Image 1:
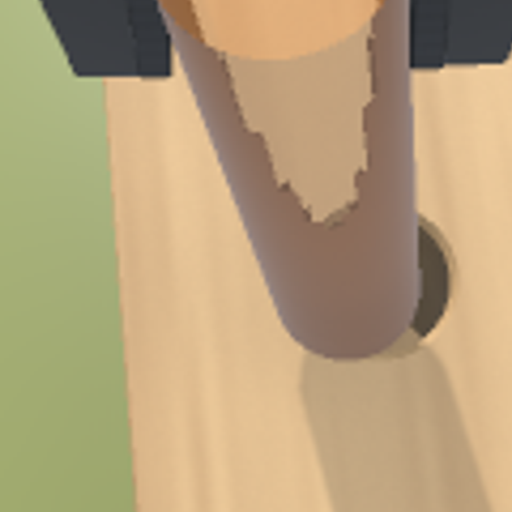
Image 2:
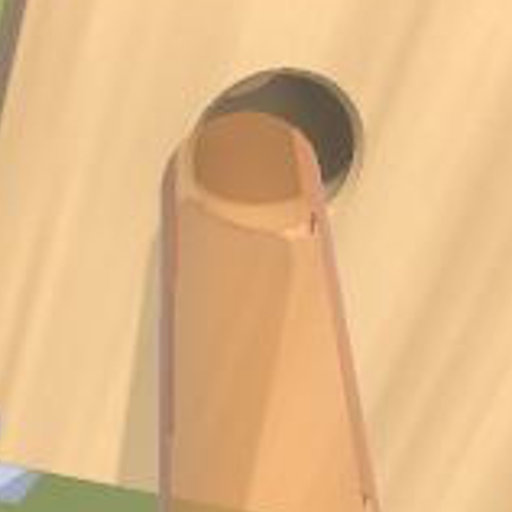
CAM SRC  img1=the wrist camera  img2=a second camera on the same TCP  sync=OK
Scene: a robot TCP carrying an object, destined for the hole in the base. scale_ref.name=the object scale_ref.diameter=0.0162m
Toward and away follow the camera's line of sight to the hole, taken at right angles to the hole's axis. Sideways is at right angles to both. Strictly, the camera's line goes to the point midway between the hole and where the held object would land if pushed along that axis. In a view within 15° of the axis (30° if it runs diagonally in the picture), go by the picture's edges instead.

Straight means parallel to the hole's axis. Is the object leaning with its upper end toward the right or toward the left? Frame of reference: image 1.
Its upper end is leaning toward the left.
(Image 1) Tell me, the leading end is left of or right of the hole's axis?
left
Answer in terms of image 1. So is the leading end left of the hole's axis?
yes
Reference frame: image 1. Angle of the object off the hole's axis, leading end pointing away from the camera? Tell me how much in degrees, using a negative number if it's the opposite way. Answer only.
3.7
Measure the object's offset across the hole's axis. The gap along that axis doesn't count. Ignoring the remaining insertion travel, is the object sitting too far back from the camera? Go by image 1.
No.
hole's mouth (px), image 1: (376, 279)
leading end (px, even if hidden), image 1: (346, 289)
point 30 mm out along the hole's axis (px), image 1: (379, 193)
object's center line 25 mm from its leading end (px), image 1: (335, 234)
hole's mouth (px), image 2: (273, 160)
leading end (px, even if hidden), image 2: (239, 186)
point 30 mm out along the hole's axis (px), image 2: (313, 284)
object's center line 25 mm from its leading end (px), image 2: (248, 303)
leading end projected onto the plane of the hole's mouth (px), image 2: (235, 171)
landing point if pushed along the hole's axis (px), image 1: (346, 299)
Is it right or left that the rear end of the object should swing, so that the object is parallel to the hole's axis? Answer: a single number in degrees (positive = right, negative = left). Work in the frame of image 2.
4.2
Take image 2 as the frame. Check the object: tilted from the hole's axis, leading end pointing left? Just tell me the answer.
no
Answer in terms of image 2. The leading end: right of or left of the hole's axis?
left
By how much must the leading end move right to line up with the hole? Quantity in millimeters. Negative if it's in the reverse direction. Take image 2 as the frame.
4.0
